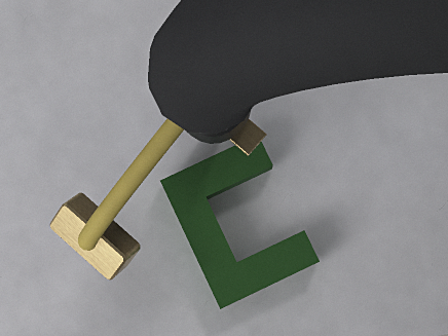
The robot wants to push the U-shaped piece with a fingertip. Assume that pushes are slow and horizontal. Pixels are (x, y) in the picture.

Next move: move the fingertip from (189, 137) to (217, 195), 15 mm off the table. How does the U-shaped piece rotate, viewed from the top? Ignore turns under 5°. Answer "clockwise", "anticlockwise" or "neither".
neither
